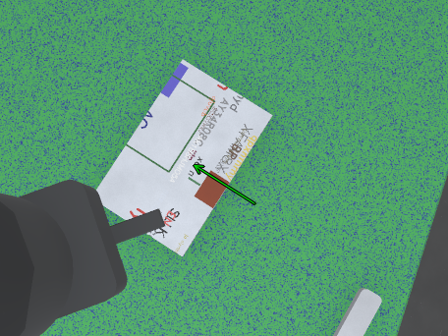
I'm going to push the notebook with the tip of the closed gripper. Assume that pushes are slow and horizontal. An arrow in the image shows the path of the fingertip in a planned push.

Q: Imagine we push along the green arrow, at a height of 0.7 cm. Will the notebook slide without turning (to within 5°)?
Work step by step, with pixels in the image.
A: The push goes from (254, 203) to (194, 165).
In the image, it goes mostly left.
The center of mass is at (182, 157).
The push's line passes through the center of mass.
Pushing left, through the center of mass, slides it with almost no turn.
Answer: Yes
